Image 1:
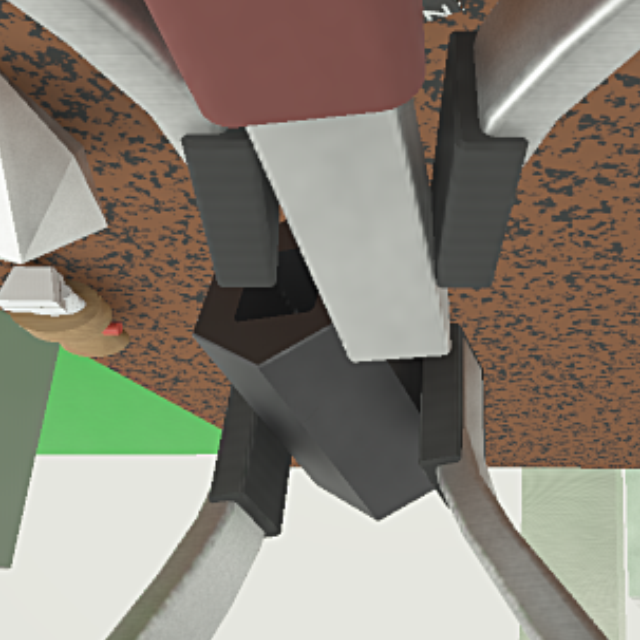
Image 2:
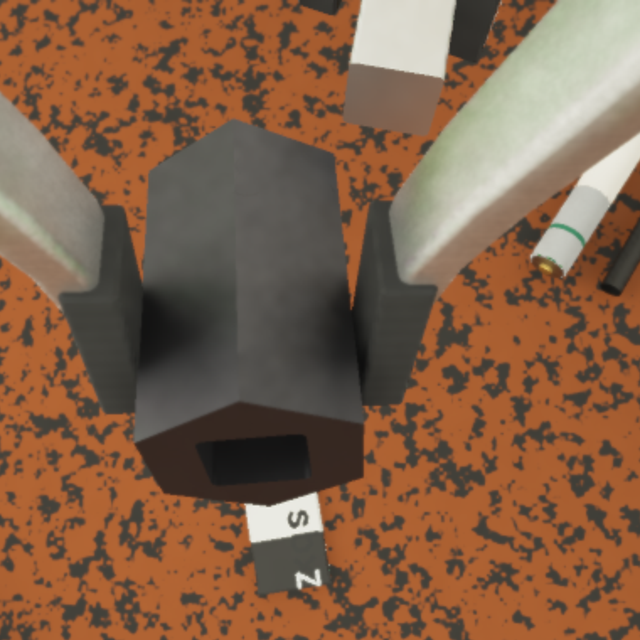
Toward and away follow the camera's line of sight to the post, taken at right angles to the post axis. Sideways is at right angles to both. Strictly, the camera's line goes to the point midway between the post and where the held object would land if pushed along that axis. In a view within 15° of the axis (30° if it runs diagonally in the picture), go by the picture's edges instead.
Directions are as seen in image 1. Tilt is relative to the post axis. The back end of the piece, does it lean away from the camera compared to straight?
No
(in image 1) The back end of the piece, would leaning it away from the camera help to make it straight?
Yes
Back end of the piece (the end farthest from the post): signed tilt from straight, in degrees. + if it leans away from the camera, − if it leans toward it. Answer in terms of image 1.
-18°
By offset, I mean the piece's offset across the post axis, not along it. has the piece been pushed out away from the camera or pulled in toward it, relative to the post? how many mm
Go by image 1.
pushed out away from the camera, 18.2 mm
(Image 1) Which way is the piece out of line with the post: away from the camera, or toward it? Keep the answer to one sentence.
It is out of line away from the camera.
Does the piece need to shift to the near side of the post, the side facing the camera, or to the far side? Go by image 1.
near
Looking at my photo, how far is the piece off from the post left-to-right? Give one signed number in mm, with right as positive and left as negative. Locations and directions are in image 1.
-12.8 mm
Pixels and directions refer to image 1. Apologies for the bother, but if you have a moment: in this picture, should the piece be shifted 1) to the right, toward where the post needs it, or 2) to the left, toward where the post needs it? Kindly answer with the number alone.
1
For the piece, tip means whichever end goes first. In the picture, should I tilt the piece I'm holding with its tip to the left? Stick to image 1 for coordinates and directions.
No
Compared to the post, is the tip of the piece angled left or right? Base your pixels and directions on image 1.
Left.
